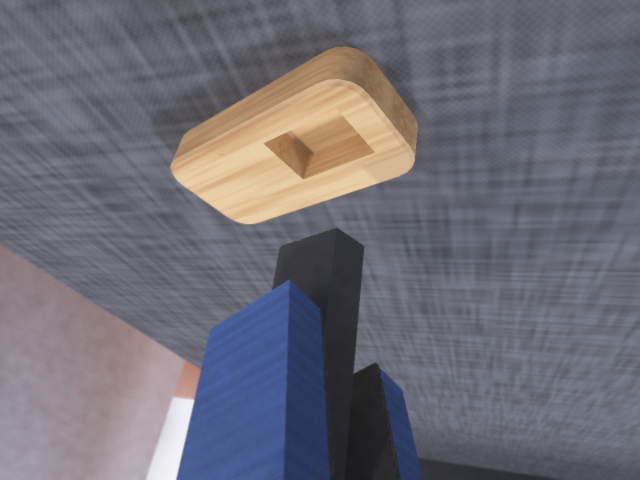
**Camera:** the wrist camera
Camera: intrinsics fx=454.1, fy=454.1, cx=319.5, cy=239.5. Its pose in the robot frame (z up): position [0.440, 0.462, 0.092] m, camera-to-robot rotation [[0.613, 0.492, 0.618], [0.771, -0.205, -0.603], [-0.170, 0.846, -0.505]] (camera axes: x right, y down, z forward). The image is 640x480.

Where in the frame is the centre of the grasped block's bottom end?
(321, 244)
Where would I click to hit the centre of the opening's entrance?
(318, 147)
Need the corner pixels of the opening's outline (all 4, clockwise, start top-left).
(263, 143), (336, 108), (375, 152), (303, 179)
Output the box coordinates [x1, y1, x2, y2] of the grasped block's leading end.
[283, 227, 360, 258]
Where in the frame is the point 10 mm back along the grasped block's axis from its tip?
(315, 287)
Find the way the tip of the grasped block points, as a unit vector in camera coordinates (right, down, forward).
[0.12, -0.88, 0.46]
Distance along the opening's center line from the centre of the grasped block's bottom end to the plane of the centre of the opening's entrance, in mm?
30.9 mm
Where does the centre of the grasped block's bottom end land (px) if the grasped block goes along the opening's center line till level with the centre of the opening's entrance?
(342, 139)
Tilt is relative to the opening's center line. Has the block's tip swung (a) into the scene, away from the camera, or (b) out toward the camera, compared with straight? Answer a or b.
b
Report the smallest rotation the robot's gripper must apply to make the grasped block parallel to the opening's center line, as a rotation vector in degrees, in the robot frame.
[0, -4, 0]
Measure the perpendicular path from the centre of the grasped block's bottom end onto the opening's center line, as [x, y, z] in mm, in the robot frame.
[-0.4, -7.5, 0.0]
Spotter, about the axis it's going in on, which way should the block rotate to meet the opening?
Clockwise
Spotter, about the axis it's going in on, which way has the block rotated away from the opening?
Counterclockwise
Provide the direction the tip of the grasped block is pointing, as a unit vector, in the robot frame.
[-0.07, -0.01, -1.00]
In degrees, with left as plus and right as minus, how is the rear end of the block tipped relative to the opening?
-3.2°
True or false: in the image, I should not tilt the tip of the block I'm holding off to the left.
True
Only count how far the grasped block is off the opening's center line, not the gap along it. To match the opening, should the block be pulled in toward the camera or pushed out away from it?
Pushed out
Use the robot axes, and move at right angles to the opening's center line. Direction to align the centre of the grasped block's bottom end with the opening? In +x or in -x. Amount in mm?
0.4 mm -x
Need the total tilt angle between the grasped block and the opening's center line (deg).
4.2
